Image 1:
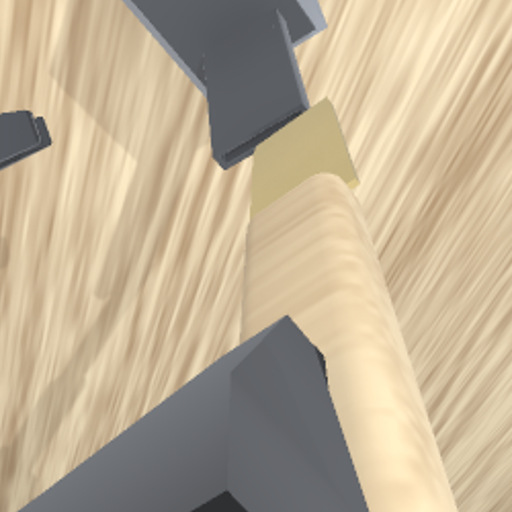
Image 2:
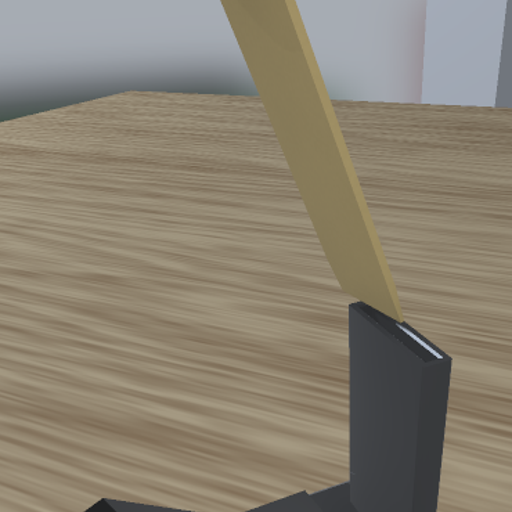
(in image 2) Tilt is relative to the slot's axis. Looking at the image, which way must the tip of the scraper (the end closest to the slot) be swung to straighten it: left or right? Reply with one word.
left
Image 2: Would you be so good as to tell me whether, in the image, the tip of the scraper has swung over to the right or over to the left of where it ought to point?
It has swung 19° over to the right.
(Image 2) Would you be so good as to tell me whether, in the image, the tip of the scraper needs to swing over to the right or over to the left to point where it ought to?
It needs to swing 19° over to the left.
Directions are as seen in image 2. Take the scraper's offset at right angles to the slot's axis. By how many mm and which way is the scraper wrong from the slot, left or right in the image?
5 mm left
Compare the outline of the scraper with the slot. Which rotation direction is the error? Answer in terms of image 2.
Counterclockwise
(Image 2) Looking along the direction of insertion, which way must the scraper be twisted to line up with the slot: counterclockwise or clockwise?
clockwise
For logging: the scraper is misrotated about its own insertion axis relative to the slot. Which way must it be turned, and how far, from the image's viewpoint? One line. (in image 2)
clockwise 3 degrees
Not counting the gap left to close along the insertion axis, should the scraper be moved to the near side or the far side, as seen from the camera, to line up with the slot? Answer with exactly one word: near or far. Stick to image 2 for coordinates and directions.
near
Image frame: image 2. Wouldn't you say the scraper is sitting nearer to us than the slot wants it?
No
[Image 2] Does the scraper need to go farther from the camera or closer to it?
Closer to the camera, by 8 mm.
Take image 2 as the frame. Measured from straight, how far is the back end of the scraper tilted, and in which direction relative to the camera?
6°, toward the camera
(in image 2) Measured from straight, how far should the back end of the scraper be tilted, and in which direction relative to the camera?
6°, away from the camera
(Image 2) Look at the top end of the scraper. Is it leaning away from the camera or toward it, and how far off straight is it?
Toward the camera, 6 degrees
